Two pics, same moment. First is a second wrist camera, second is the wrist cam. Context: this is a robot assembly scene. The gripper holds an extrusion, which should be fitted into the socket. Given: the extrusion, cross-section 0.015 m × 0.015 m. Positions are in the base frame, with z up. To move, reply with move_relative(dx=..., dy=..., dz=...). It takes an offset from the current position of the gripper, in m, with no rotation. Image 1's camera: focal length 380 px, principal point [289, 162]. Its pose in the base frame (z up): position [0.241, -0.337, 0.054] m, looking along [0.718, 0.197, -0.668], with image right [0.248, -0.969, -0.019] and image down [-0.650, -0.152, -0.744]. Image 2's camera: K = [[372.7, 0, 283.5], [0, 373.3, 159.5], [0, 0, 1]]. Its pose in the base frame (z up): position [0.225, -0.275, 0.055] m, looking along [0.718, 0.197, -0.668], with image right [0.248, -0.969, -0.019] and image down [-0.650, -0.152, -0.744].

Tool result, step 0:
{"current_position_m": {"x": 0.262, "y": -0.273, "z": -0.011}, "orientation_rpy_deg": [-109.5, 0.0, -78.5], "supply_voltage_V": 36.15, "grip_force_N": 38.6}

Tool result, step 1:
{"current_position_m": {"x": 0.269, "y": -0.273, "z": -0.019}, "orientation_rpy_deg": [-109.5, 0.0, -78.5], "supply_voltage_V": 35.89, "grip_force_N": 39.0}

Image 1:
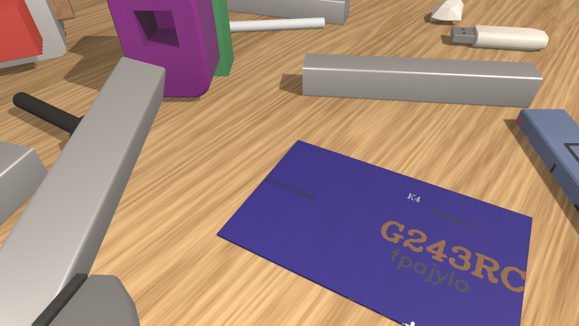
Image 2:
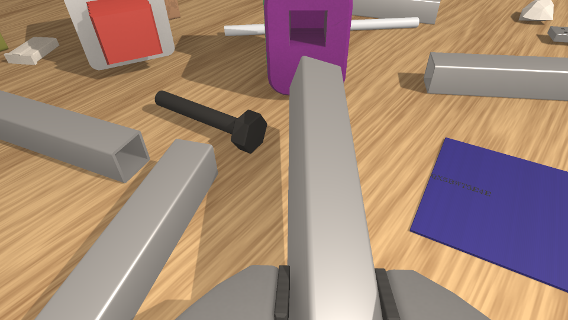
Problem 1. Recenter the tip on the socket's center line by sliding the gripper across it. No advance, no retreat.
move_relative(dx=-0.001, dy=0.002, dz=0.006)
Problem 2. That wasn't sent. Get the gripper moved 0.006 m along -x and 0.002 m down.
move_relative(dx=-0.006, dy=0.000, dz=-0.002)
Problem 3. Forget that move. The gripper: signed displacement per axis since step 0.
{"x": 0.007, "y": 0.000, "z": -0.008}
